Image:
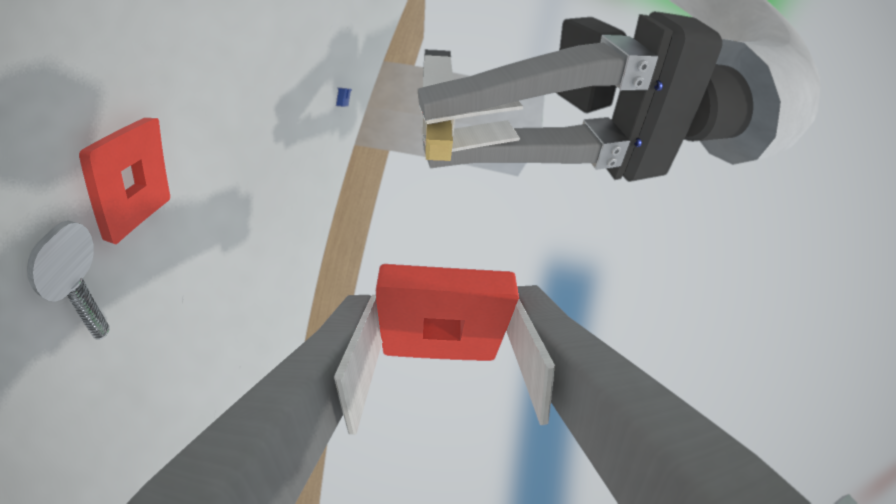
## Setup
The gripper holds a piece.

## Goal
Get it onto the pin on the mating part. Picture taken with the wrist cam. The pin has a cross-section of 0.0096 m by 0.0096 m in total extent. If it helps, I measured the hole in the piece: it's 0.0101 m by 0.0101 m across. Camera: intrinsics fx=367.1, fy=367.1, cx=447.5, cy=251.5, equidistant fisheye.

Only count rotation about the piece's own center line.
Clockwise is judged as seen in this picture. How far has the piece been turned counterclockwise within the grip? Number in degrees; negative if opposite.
-7

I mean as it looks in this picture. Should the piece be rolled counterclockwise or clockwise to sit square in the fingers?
counterclockwise
